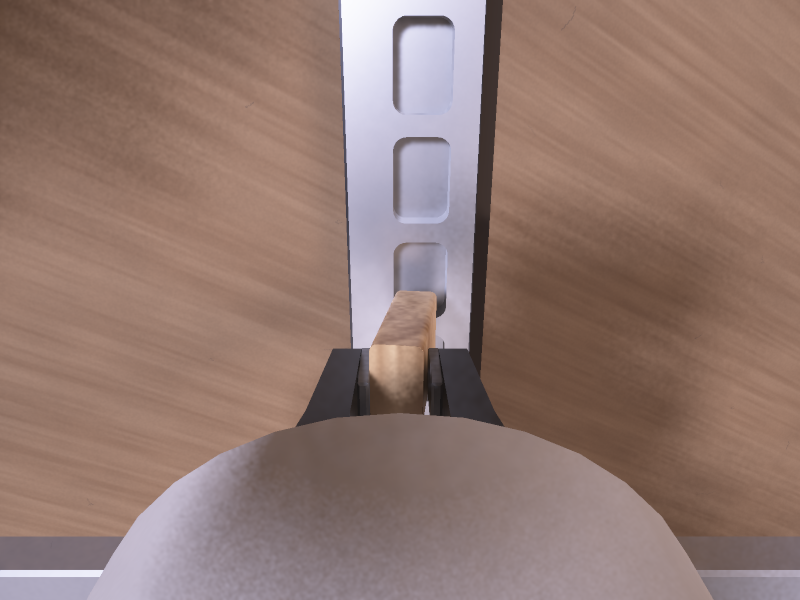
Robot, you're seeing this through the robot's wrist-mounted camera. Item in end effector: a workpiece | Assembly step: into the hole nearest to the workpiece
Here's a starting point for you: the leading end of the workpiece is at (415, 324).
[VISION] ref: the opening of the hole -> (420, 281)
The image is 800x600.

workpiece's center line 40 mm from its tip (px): (396, 386)
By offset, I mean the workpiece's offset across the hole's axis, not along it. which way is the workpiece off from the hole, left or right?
left
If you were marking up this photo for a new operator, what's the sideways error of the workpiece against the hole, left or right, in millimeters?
Left, 2.2 mm
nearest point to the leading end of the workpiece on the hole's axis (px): (421, 292)
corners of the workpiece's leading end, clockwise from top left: (395, 290), (436, 291), (435, 357), (394, 355)
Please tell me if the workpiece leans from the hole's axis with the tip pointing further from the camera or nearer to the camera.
further
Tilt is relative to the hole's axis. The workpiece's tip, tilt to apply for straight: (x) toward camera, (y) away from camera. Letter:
x
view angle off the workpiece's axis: 20 degrees
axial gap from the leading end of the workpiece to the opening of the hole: 8.6 mm
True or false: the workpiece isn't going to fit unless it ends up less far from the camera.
True
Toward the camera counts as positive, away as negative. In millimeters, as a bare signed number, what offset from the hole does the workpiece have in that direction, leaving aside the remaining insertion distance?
-9.1
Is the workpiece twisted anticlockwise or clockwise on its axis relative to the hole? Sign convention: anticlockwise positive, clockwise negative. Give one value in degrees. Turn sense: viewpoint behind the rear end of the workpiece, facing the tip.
0
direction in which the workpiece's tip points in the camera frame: [0.12, -0.28, 0.95]
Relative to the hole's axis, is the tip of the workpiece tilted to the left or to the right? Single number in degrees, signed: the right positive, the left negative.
7
